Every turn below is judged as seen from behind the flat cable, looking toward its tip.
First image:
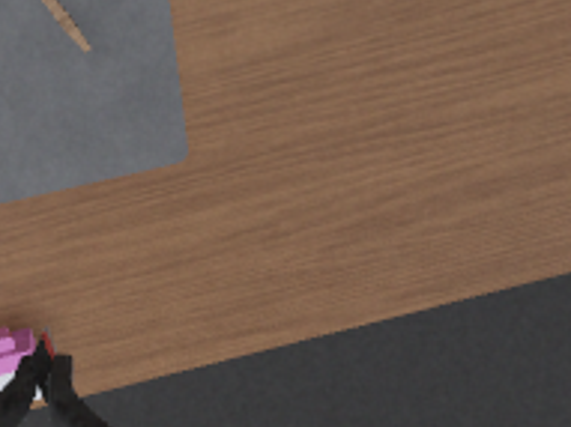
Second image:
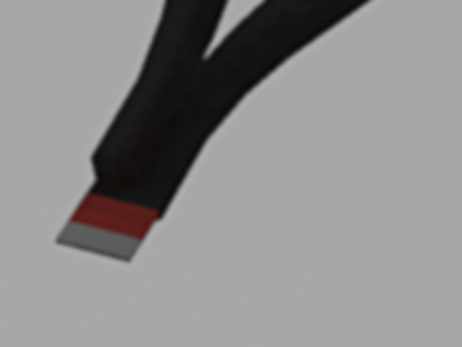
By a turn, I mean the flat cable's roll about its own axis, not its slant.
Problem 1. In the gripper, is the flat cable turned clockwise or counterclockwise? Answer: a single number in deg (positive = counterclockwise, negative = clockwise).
+18
